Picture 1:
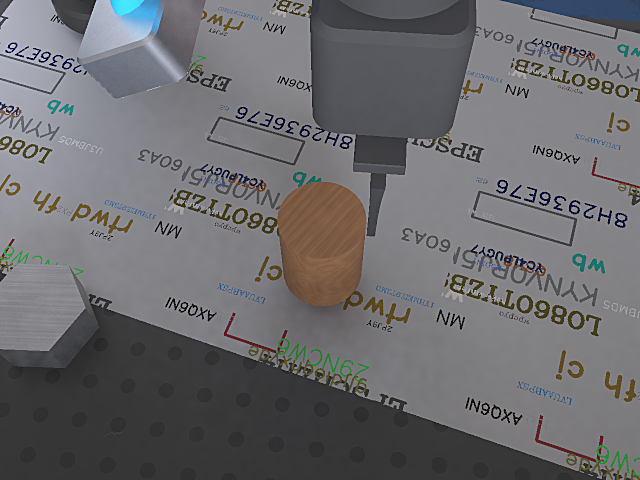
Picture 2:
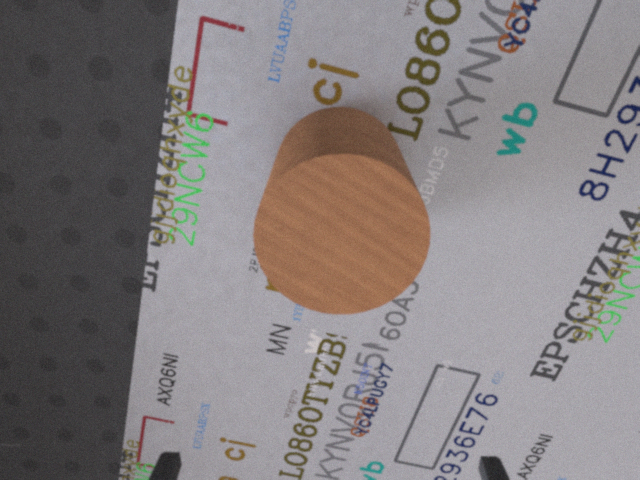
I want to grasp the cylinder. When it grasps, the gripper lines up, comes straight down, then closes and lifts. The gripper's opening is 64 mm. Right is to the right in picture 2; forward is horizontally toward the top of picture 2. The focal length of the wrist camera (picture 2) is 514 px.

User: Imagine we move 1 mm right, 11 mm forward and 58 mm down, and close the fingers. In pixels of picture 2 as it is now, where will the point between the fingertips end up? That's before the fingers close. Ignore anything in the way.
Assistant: (334, 282)

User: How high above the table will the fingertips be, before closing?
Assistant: 61 mm

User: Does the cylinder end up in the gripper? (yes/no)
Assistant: no
